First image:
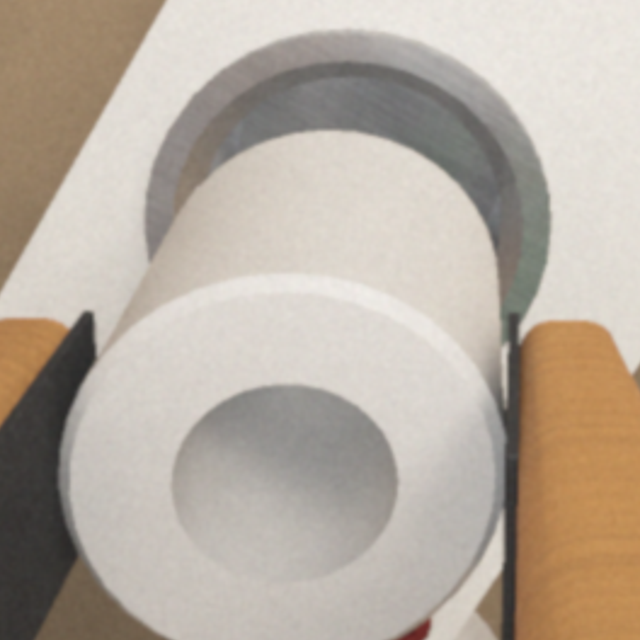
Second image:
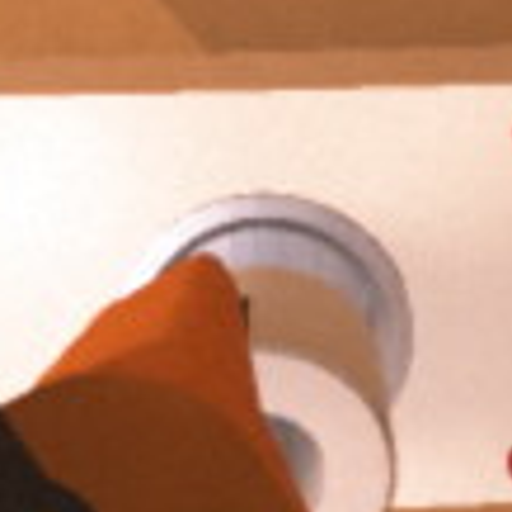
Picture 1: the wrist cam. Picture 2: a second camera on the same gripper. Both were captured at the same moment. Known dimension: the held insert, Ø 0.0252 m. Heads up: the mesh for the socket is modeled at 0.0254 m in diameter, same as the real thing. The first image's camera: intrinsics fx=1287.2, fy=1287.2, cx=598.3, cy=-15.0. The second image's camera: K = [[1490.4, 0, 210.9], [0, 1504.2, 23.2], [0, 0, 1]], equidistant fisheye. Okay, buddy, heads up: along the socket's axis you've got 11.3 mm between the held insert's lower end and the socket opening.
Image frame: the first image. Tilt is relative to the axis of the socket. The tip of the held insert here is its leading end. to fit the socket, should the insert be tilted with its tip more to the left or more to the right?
right
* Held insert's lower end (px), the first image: (330, 289)
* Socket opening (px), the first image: (349, 228)
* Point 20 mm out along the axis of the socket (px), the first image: (311, 344)
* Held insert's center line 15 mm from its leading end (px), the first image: (306, 393)
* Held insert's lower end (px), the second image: (264, 379)
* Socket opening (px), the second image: (264, 341)
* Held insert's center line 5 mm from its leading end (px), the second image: (262, 397)
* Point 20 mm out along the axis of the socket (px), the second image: (264, 414)
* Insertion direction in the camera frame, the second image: [0.03, -0.16, 0.99]
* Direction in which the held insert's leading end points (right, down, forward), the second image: [0.06, -0.12, 0.99]
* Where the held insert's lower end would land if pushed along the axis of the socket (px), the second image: (264, 340)
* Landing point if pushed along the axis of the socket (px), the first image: (350, 229)
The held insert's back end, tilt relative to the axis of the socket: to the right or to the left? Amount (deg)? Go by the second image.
1.3 deg left
